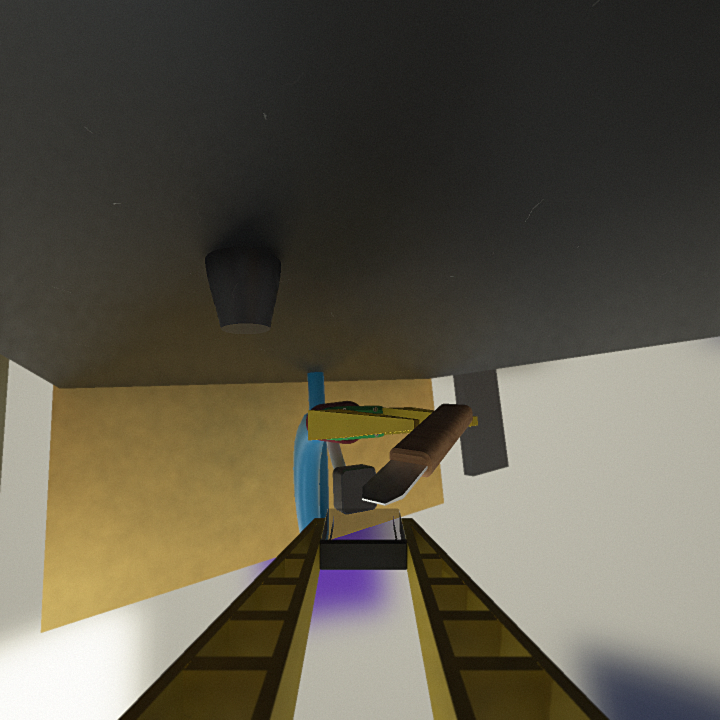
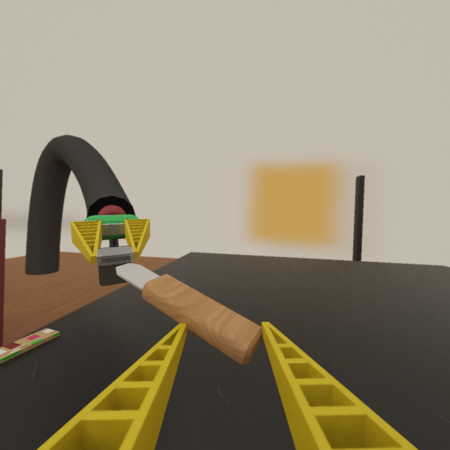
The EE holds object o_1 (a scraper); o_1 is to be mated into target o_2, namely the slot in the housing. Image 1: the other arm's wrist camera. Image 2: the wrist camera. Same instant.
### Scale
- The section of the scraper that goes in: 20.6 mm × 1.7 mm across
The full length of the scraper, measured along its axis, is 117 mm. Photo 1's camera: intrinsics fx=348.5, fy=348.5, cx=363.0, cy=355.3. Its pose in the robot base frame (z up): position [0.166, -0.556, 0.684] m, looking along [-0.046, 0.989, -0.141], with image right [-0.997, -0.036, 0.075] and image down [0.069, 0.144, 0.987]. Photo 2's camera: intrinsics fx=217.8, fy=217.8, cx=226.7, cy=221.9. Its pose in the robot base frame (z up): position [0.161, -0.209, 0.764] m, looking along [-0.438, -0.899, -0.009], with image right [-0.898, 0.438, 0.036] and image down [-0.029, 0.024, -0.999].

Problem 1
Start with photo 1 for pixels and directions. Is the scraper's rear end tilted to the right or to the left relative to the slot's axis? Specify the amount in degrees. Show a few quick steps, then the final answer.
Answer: Leading end at (373,501)
50 mm back along its center line: (419,452)
If it were straight, that would be at (370,465)
The difference has a component of 47.3 px to the right
At about 1.79 px/mm, that's 47.3 / 1.79 = 26.4 mm
Its rear end leans asin(26.4 / 50) = 32° that way, so its leading end points to the left
So: 32 deg right

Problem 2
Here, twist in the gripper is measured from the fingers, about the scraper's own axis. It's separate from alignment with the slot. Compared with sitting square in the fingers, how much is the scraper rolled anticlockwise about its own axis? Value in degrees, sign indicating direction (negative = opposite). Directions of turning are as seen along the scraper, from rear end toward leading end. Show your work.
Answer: Across its leading end, its midline runs from (362,499) to (385,504)
Square in the fingers, that would run from (362,494) to (384,509)
So it's rolled about 23° clockwise
So: -23

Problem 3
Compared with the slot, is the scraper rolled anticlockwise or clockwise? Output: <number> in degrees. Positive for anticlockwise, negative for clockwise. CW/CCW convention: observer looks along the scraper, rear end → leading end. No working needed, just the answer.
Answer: -4

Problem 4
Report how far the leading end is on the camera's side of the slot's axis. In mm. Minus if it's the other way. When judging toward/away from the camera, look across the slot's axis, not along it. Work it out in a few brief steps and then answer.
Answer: Leading end at (373,501), slot at (363,519)
Gap along the axis ≈ 14.1 mm
Pushed straight in, it lands at (374,517)
Its miss has a component of 2.0 px nearer to the camera
Scale that way ≈ 2.58 px/mm
Offset = 2.0 / 2.58 = 0.8 mm
So: +0.8

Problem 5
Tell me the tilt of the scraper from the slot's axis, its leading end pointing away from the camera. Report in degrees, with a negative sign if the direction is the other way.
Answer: +12

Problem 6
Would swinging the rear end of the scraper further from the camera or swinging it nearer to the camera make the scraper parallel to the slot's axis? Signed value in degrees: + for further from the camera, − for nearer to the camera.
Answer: +12

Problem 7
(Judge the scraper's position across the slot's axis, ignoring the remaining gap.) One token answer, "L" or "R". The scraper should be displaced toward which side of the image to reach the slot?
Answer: L

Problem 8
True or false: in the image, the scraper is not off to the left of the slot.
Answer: True
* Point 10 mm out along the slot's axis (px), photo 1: (363,508)
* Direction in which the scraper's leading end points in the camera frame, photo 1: [-0.52, 0.19, -0.83]
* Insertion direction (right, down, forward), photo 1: [0.00, 0.00, -1.00]
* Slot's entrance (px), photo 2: (116,259)
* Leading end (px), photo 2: (122,265)
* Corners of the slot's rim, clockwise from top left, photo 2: (100,258), (130,255), (130,259), (100,263)
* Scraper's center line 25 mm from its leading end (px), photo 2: (143,278)
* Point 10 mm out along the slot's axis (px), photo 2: (116,263)
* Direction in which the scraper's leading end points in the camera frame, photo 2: [-0.84, -0.30, 0.44]
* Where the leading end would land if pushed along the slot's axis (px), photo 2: (121,259)
